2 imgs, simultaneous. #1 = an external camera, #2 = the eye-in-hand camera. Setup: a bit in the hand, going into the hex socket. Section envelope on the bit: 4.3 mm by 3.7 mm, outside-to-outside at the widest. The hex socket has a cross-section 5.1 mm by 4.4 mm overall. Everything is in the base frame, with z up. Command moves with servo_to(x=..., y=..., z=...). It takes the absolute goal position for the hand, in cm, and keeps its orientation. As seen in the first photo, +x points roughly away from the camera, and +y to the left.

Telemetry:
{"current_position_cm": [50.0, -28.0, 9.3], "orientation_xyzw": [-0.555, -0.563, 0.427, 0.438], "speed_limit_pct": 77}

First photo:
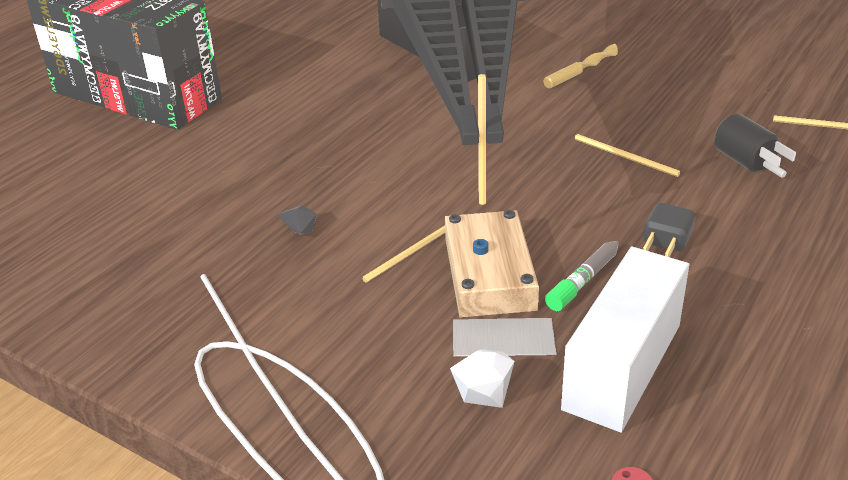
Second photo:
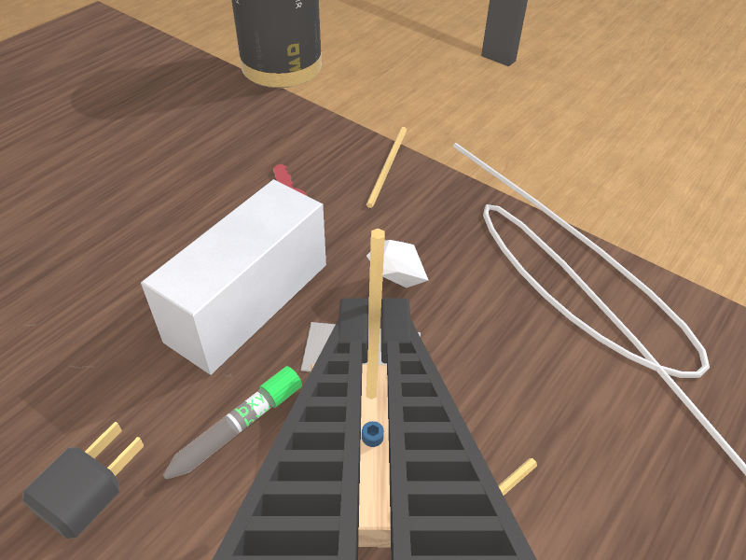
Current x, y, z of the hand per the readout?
[50.0, -28.0, 9.3]
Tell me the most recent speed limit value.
77%
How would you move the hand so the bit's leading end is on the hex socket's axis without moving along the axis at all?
servo_to(x=49.9, y=-27.9, z=9.3)
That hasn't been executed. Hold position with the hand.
servo_to(x=50.0, y=-28.0, z=9.3)
